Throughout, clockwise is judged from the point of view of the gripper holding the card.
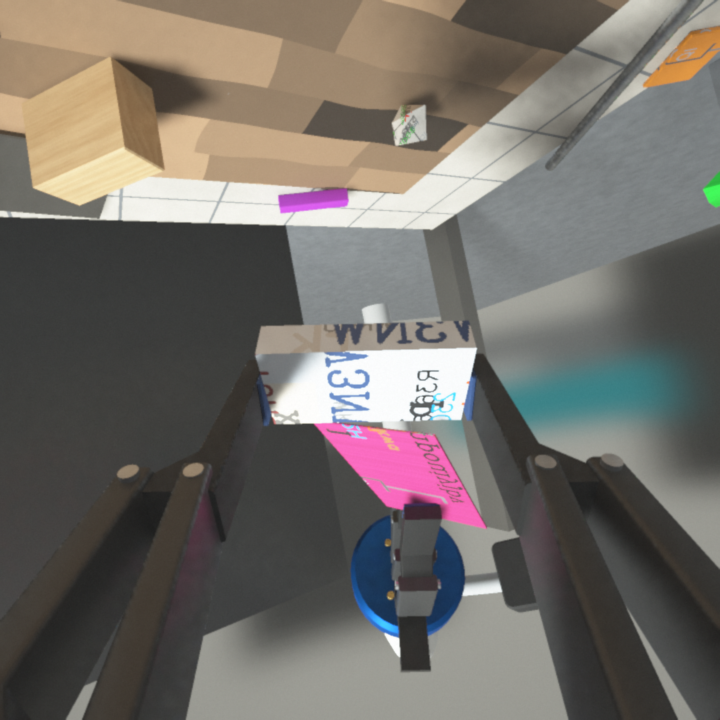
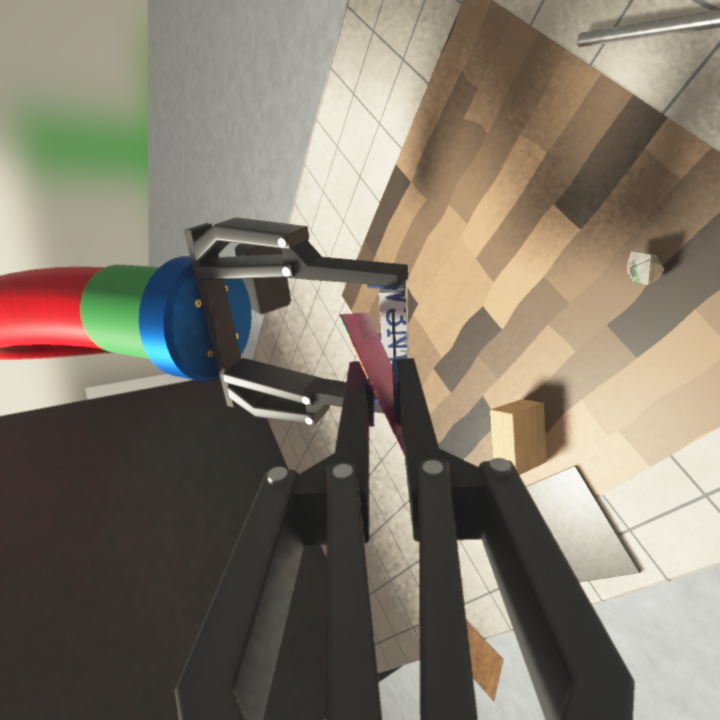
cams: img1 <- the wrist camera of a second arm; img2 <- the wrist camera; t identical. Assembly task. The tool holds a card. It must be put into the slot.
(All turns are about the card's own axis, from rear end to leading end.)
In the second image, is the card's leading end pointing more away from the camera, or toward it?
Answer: away
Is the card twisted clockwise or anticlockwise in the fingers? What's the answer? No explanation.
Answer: anticlockwise
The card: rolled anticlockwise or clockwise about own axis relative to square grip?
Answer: anticlockwise
